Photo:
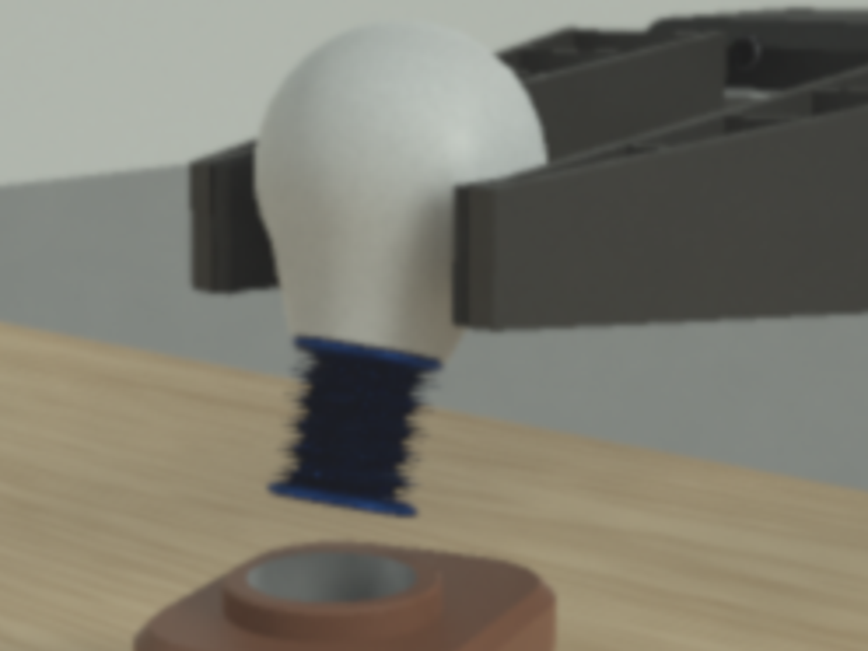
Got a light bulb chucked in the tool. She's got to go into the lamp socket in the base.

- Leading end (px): (341, 506)
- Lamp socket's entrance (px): (332, 576)
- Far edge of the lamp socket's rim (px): (332, 553)
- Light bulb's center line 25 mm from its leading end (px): (381, 273)
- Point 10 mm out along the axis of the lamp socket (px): (331, 485)
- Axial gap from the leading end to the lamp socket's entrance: 7 mm
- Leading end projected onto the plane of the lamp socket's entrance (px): (341, 570)
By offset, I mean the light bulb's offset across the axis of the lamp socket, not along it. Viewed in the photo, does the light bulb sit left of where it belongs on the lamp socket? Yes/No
No
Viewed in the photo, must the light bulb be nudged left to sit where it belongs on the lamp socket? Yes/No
Yes
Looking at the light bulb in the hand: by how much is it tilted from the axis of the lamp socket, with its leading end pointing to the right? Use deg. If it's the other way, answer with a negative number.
-10
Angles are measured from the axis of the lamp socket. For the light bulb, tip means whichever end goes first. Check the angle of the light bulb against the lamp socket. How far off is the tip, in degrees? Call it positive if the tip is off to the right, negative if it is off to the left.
-10°
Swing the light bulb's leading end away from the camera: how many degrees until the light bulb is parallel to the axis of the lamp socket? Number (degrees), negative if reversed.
+13
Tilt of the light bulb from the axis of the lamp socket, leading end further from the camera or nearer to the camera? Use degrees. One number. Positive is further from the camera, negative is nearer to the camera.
-13
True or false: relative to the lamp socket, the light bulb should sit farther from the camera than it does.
False
